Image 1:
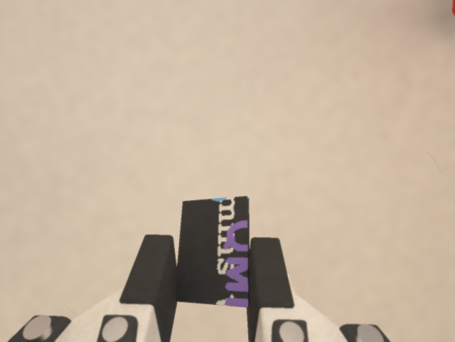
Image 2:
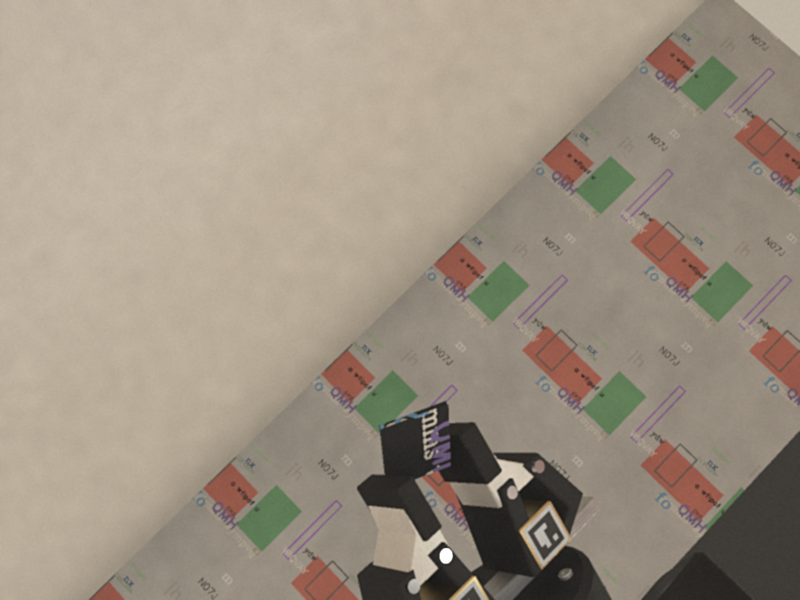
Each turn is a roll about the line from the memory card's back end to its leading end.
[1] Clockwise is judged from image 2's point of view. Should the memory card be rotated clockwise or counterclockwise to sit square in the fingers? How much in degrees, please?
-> Counterclockwise, 22°
